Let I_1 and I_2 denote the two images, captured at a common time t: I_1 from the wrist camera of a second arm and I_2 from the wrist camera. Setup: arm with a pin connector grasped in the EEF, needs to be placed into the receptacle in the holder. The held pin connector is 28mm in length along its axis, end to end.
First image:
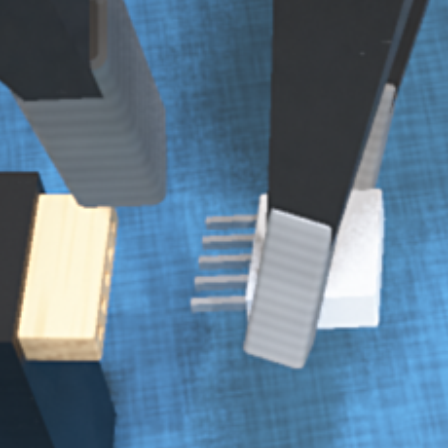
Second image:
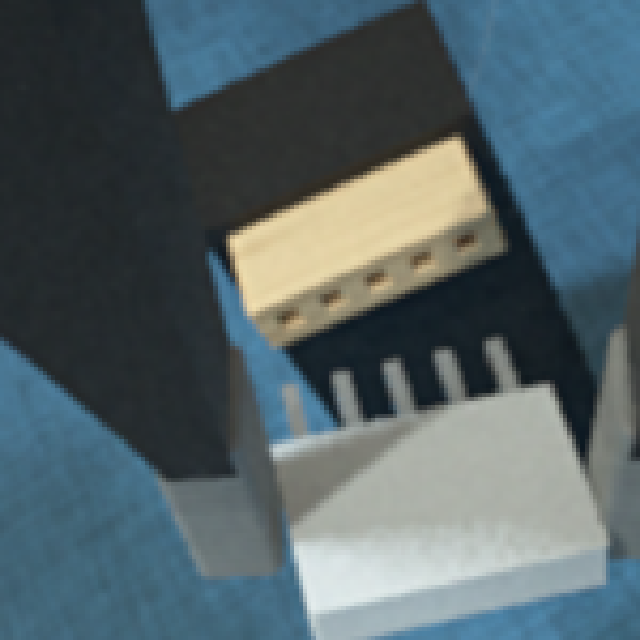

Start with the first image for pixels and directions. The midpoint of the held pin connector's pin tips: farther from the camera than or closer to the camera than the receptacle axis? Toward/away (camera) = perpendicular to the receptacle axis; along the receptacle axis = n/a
Closer
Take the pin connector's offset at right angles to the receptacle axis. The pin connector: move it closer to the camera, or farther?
Farther
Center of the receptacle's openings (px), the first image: [106, 276]
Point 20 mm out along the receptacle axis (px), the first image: [231, 277]
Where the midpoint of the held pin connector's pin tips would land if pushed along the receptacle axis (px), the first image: [101, 262]
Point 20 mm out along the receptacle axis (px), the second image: [423, 424]
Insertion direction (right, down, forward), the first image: [-1.00, -0.01, 0.03]
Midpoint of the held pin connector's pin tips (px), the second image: [391, 367]
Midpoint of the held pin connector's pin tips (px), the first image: [199, 263]
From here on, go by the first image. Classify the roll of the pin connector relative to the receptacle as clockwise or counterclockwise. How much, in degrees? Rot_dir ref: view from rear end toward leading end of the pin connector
Clockwise, 16.3°
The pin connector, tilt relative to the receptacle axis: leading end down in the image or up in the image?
Down
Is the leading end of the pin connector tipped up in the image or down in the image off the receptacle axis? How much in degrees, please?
Down, 2.7°
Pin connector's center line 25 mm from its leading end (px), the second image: [453, 567]
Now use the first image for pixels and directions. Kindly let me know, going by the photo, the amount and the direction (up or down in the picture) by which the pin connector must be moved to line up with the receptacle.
Down, 2.1 mm
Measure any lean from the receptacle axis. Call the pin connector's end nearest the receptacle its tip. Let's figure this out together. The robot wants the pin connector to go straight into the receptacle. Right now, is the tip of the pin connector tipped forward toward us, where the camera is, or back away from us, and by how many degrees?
Back away from us, 2.9 degrees.
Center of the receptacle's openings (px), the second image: [377, 281]
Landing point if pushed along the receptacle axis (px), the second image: [357, 257]
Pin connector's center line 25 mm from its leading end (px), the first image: [357, 256]
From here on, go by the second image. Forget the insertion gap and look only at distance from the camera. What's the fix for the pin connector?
Move it away from the camera.
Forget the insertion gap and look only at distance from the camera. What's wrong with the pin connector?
Too close to the camera.
